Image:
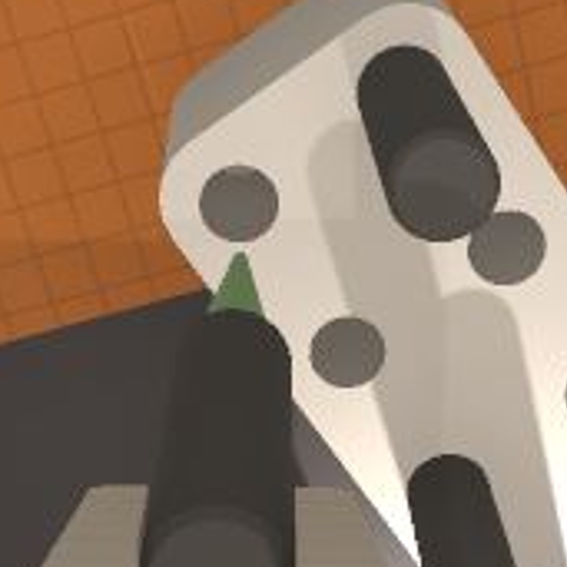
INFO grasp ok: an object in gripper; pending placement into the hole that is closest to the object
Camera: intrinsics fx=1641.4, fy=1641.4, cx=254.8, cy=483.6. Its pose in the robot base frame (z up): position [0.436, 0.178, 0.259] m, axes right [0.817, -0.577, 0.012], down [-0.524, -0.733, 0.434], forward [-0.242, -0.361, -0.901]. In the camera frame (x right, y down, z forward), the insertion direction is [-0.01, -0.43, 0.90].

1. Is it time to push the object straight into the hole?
Yes. It's lined up and straight, so slide it straight in.
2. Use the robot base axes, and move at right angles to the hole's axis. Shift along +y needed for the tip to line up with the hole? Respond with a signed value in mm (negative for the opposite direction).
+0.3
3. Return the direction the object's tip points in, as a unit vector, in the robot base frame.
[0.02, -0.02, -1.00]
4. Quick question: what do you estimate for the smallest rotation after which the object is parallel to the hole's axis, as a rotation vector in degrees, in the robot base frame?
[1, 1, 0]
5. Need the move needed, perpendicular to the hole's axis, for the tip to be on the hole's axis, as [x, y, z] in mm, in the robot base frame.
[0.1, 0.3, 0.0]
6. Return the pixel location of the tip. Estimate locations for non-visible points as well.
(240, 259)
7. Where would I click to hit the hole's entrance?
(239, 204)
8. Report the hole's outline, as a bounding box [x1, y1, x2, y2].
[199, 164, 278, 242]
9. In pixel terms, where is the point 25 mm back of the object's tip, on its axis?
(235, 318)
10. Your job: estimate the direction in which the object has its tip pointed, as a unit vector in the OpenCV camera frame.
[0.01, -0.43, 0.91]
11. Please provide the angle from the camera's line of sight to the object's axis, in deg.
17
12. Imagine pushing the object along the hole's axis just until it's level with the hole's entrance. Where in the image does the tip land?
(239, 206)
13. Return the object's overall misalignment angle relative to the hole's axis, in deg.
2
